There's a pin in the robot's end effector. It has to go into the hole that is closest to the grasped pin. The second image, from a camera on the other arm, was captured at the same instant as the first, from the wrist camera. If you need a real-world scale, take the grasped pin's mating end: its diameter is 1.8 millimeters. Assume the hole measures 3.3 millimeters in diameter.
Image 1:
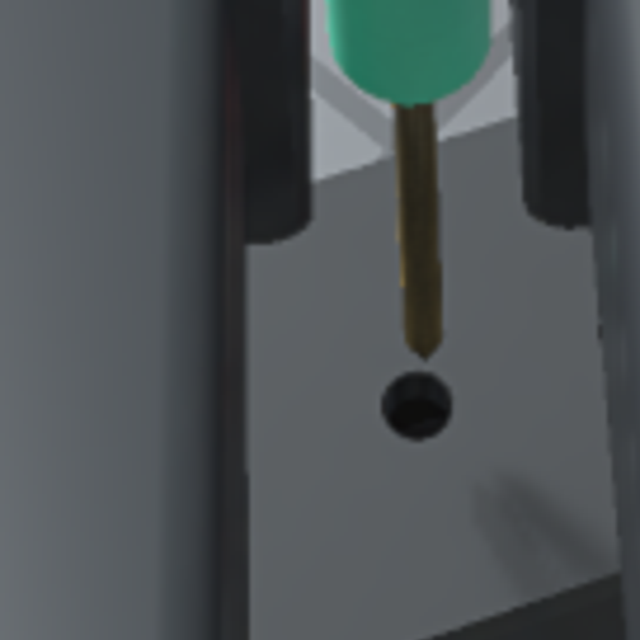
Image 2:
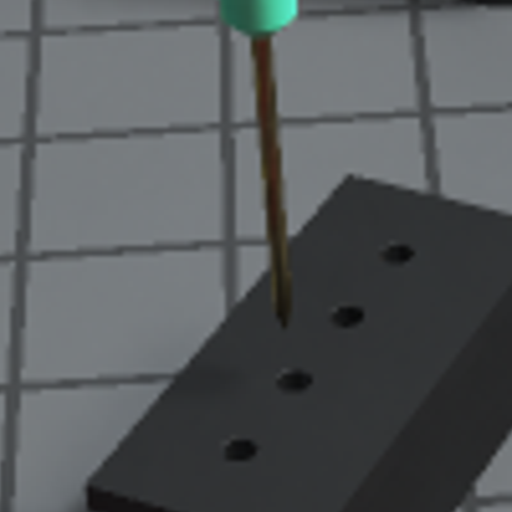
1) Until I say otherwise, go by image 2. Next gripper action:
It's lined up and straight, so guide it straight in.
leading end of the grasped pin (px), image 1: [424, 358]
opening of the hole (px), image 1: [417, 405]
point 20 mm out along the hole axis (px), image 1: [409, 231]
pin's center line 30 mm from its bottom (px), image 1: [412, 70]
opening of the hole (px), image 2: [293, 381]
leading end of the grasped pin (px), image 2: [285, 330]
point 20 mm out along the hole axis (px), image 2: [279, 205]
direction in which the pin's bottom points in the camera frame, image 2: [0.05, 0.69, 0.72]
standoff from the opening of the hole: 6 mm
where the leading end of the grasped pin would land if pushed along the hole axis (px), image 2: [289, 382]
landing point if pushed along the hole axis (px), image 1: [426, 409]
